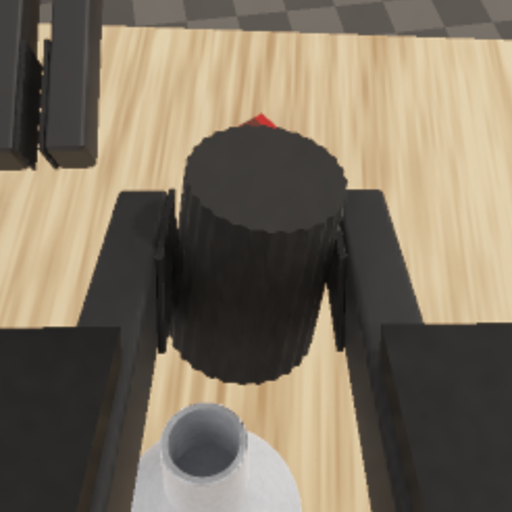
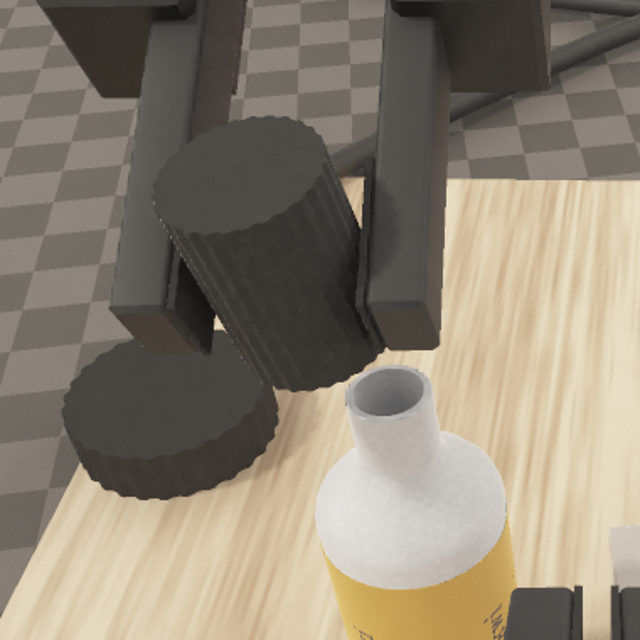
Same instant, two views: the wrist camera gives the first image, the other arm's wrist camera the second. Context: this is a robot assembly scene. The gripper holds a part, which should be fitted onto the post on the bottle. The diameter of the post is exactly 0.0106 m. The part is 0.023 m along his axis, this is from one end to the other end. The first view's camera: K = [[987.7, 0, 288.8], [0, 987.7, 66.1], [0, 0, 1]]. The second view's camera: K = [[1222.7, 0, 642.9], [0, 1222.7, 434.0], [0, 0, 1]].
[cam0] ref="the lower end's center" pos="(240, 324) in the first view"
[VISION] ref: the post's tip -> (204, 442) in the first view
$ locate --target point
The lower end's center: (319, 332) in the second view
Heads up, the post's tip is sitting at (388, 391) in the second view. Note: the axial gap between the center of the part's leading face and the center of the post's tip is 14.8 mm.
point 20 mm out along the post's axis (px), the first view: (198, 350)
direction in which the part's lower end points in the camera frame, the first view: [-0.15, 0.82, 0.55]
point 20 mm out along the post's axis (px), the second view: (360, 256)
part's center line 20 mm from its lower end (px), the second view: (249, 193)
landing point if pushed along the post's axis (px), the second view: (343, 429)
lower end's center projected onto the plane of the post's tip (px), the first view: (241, 391)
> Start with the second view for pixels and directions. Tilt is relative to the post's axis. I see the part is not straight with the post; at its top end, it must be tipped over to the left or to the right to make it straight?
It must be tipped to the right.
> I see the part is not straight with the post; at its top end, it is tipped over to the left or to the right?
It is tipped to the left.
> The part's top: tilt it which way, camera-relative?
Away from the camera.
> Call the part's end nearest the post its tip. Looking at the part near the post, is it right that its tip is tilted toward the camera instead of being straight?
No
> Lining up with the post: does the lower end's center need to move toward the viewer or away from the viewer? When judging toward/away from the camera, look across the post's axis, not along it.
away
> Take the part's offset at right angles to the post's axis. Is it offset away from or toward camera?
Toward
